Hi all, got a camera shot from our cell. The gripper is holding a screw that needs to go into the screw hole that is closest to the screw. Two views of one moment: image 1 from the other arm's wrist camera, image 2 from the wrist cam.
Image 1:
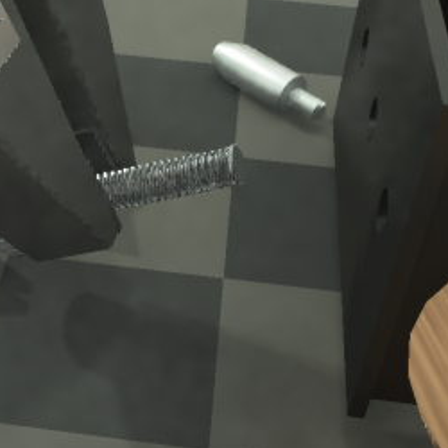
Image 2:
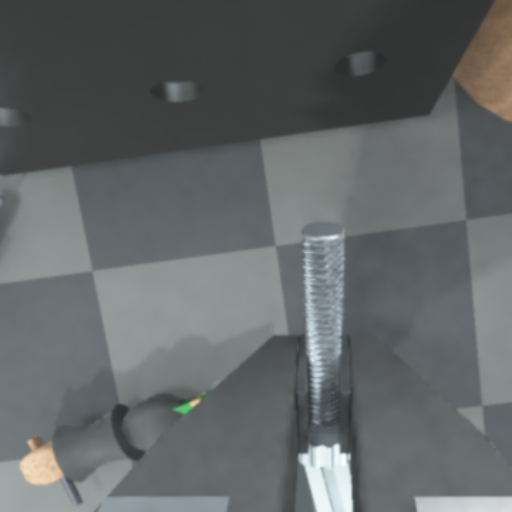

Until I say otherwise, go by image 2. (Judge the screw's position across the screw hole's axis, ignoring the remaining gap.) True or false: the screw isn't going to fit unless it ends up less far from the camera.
False
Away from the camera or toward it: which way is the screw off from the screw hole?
toward
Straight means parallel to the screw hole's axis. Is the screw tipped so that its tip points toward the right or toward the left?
Its tip points toward the right.
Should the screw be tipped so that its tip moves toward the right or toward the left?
Its tip should move toward the left.
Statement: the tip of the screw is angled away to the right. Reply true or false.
true
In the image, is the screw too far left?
Yes
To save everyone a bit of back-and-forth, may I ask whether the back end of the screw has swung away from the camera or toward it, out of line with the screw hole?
Away
